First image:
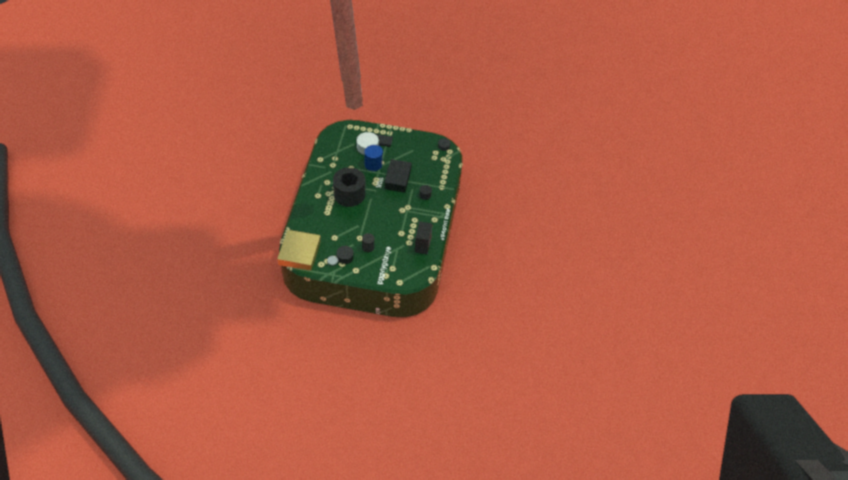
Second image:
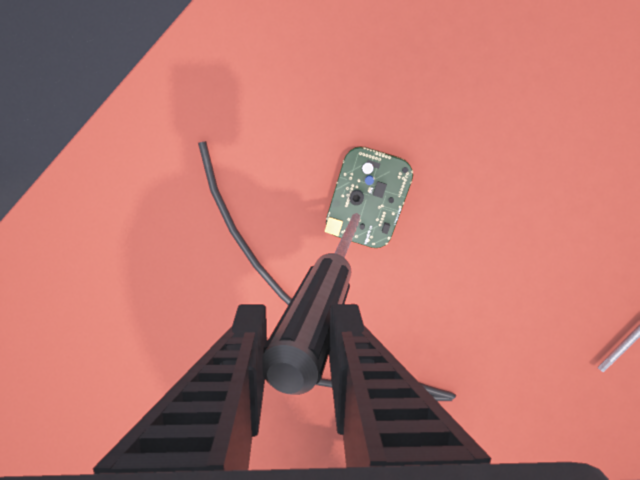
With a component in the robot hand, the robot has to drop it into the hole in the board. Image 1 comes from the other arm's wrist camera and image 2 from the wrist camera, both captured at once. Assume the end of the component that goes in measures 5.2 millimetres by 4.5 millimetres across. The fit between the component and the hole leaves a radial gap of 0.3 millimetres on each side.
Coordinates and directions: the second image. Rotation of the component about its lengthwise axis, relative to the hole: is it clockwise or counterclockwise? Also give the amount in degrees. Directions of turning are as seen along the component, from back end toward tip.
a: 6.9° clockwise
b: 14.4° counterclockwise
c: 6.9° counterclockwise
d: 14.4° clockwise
b
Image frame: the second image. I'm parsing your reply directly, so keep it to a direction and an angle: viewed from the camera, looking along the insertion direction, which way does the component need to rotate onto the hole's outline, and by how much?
clockwise 14.4°
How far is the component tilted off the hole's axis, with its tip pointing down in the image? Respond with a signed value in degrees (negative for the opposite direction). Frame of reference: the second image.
-3.5
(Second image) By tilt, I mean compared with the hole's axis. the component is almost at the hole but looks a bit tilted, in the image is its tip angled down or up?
its tip is angled up.
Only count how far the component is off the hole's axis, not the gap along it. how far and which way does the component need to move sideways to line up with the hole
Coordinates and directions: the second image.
1.8 mm left
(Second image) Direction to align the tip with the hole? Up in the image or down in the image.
Up
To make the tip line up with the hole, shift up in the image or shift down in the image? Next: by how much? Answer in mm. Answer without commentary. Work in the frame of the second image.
Up, 4.1 mm
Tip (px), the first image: (354, 103)
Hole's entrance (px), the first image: (349, 179)
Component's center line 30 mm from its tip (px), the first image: (343, 19)
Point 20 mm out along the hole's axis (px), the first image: (347, 133)
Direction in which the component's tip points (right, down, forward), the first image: [0.02, 0.55, 0.84]
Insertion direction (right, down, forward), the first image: [-0.05, 0.60, 0.80]
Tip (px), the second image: (356, 216)
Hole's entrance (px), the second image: (356, 198)
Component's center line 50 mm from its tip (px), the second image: (342, 247)
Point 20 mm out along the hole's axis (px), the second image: (354, 204)
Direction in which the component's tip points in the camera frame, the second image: [0.21, -0.34, 0.92]
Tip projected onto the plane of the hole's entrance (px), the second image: (358, 204)
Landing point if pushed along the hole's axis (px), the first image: (355, 189)
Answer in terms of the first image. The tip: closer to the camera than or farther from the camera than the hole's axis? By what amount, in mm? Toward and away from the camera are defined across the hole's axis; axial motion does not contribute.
Closer, 4.1 mm
